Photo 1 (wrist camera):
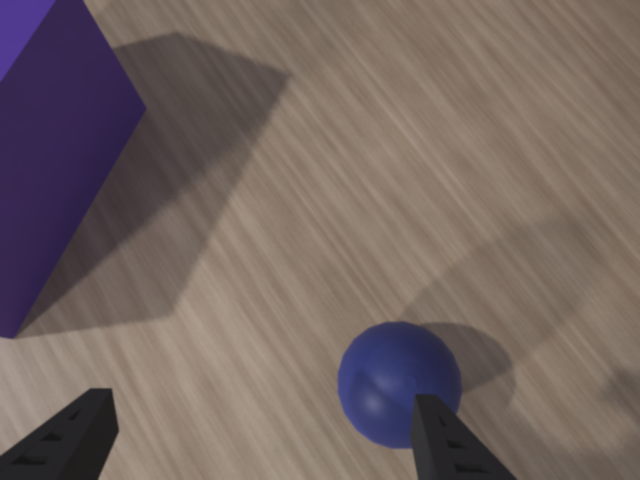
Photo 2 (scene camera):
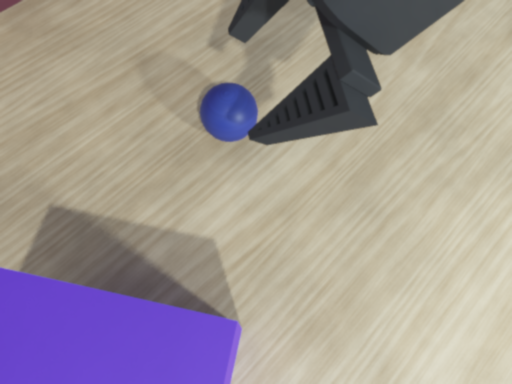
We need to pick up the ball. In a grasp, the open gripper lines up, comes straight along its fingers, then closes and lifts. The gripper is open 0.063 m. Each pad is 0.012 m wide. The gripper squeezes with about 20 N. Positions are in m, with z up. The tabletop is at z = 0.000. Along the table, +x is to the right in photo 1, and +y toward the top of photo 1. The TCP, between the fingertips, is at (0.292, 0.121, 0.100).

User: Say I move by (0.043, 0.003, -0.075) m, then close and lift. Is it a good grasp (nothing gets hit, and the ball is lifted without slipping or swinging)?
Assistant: Yes.
